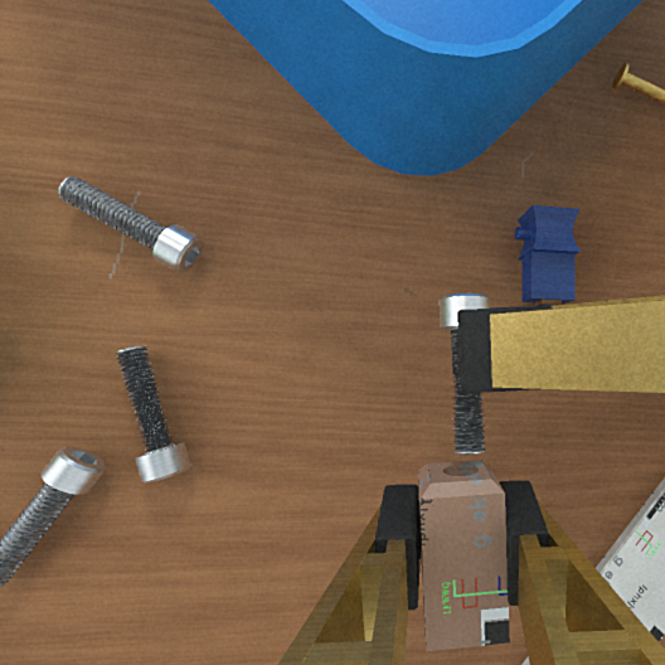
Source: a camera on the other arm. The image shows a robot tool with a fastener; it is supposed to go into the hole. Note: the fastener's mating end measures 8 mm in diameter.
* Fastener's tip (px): (469, 451)
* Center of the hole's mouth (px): (460, 470)
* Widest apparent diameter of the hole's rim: 36 px
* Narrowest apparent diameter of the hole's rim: 11 px
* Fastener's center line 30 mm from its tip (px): (465, 327)
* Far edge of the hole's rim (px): (460, 464)
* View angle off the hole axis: 72.2°
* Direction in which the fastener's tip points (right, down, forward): [0.03, 1.00, -0.07]
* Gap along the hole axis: 3 mm
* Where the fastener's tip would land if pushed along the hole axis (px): (470, 464)
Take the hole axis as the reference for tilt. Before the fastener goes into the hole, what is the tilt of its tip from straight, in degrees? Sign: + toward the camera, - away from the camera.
+6.5°
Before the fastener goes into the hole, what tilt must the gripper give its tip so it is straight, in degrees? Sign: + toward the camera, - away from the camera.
-6.5°
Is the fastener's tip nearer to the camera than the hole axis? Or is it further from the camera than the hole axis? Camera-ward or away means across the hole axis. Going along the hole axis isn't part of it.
Further
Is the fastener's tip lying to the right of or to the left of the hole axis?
Right
